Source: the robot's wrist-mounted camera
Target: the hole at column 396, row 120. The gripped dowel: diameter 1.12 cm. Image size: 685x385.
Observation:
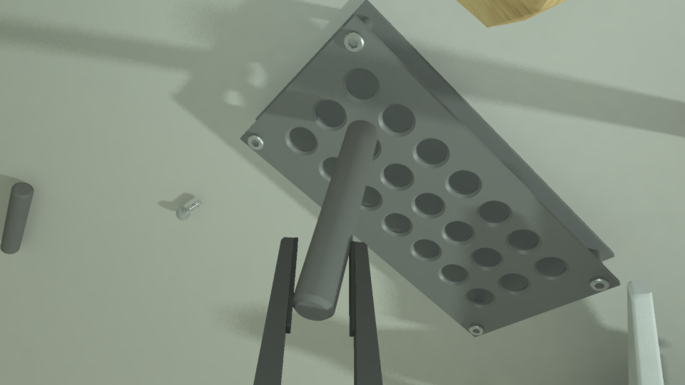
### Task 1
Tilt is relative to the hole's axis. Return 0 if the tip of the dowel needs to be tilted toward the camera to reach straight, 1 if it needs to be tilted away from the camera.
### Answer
1
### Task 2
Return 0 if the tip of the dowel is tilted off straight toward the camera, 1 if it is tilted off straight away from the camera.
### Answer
0
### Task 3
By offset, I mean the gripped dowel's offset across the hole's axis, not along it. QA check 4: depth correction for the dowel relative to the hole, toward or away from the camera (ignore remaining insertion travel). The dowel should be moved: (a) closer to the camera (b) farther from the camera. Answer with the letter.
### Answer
a
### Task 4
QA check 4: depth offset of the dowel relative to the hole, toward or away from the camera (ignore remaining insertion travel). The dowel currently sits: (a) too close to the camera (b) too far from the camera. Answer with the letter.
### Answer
b
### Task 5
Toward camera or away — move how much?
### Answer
4 mm toward the camera.
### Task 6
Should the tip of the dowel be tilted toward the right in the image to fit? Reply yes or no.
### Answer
yes
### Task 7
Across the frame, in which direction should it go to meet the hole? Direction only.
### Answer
right
